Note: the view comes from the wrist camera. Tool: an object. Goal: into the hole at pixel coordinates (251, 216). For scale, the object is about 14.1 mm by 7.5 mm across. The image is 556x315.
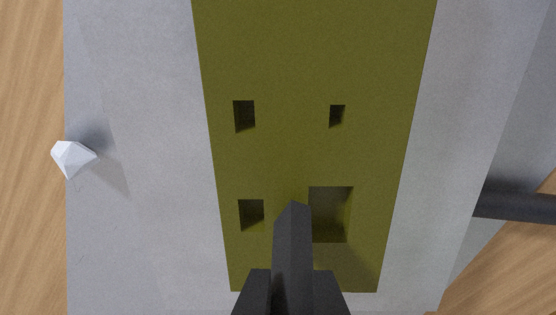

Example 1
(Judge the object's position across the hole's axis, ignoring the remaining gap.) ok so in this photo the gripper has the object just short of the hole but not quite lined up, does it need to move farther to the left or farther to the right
farther to the left

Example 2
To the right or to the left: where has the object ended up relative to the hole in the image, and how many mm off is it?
To the right, 14.3 mm

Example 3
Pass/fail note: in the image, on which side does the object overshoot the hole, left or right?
Right

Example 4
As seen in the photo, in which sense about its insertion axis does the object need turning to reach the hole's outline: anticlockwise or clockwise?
anticlockwise

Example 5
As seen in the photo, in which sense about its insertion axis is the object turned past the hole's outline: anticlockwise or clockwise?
clockwise

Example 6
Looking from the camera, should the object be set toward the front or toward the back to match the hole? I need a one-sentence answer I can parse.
It should be set toward the back.

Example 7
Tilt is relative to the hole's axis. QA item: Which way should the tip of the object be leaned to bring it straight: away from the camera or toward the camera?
The tip should be leaned 10° away from the camera.

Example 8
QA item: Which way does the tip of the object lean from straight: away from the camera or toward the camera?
The tip leans 10° toward the camera.

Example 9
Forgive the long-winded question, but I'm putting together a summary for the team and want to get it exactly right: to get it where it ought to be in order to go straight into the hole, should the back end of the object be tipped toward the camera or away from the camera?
Toward

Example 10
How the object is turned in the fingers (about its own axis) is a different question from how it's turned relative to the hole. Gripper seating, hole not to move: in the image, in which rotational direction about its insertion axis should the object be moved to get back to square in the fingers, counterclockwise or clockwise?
Counterclockwise
